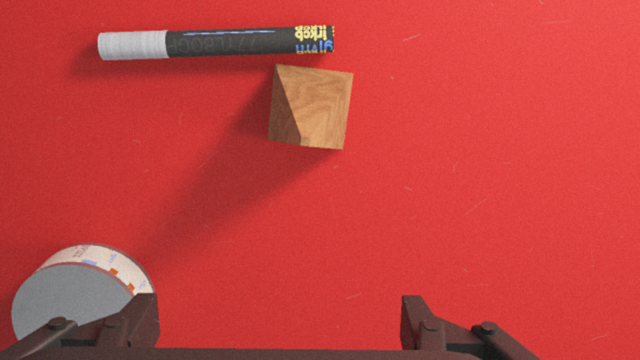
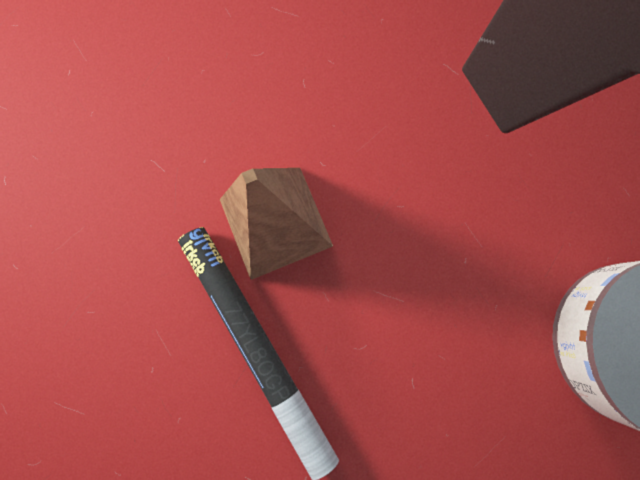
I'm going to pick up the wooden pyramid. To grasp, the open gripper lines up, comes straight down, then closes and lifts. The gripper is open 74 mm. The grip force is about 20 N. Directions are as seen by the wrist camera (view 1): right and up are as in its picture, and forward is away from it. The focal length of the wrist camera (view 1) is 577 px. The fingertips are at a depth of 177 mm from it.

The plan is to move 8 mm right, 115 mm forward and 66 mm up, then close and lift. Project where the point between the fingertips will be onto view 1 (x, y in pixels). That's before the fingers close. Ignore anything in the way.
[310, 131]

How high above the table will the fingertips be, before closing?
80 mm

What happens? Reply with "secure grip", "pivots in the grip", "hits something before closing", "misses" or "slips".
secure grip
